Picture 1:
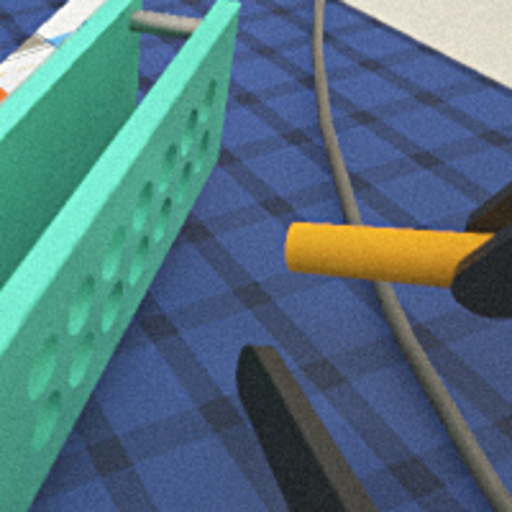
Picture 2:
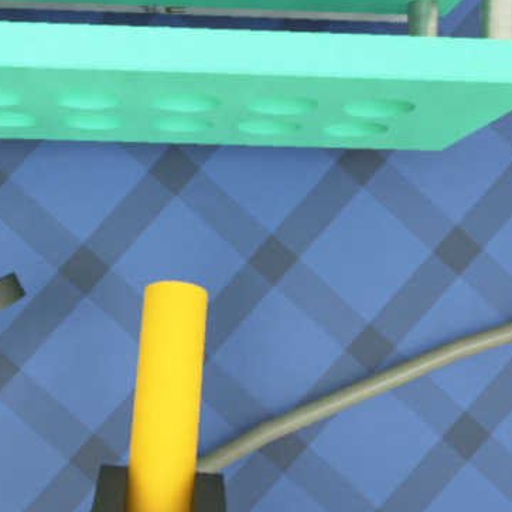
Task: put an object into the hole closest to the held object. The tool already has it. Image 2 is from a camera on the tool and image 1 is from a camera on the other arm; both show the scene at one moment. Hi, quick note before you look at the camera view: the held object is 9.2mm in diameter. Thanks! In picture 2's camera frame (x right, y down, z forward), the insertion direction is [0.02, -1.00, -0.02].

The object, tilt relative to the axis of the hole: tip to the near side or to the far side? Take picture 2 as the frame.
far side
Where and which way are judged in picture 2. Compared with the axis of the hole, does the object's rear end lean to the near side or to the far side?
near side
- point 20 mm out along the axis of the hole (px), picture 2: (179, 258)
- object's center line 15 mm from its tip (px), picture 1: (383, 254)
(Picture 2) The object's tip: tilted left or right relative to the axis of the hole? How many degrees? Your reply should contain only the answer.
3.4° right
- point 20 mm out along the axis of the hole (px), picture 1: (263, 247)
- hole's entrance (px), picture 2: (181, 124)
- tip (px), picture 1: (293, 247)
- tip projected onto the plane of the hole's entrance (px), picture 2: (179, 120)
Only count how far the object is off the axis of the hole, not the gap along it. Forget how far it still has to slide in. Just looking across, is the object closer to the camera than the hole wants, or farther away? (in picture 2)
closer
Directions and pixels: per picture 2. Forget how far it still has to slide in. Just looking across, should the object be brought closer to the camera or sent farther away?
farther away
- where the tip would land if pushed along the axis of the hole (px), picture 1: (162, 211)
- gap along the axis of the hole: 25 mm
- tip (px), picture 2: (176, 292)
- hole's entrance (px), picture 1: (162, 219)
